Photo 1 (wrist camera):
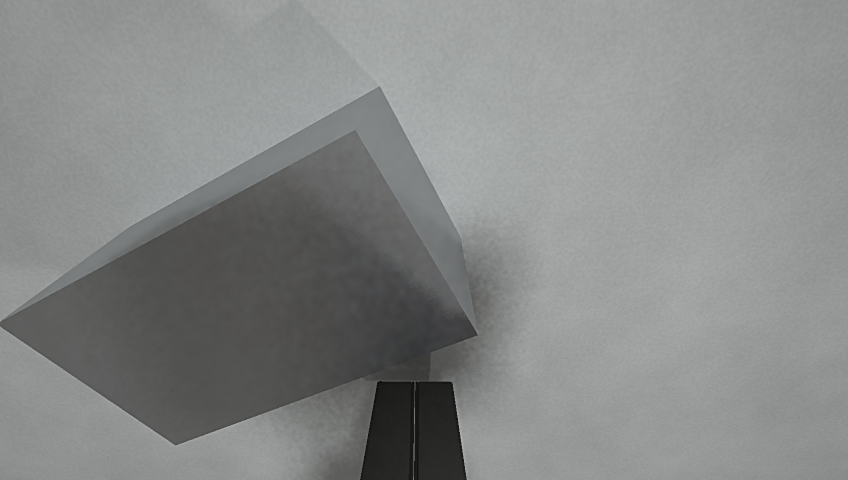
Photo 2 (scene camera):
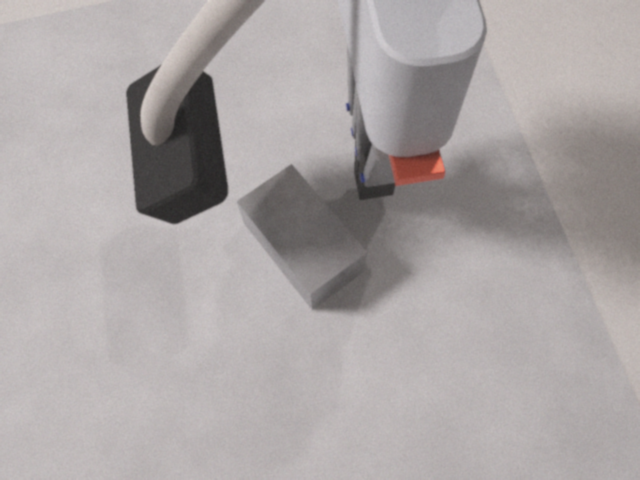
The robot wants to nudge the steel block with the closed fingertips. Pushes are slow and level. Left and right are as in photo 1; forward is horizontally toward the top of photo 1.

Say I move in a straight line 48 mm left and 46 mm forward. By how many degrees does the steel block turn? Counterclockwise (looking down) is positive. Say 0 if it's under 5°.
-40

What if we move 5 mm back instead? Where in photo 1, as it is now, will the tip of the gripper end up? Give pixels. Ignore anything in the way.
[414, 418]

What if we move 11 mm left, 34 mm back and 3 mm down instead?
[381, 464]
